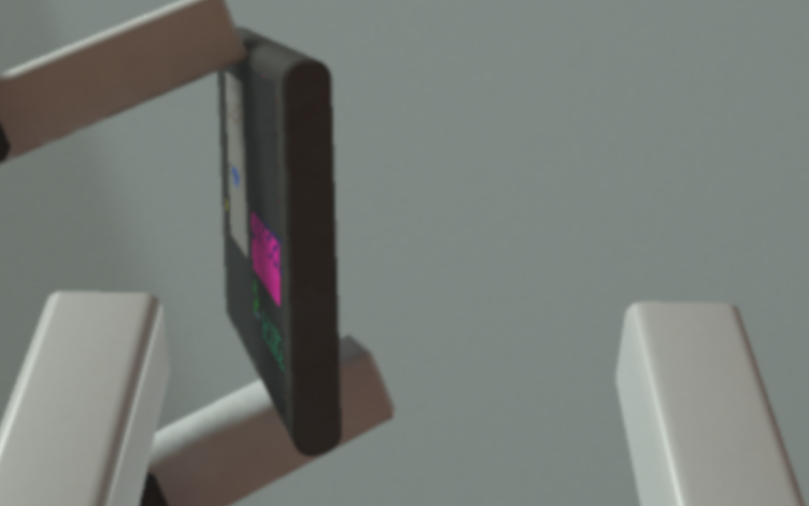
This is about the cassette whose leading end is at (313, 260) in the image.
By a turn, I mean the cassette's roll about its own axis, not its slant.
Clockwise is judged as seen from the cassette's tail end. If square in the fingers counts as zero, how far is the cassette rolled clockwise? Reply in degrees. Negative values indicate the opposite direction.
-20

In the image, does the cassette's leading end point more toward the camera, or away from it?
Toward
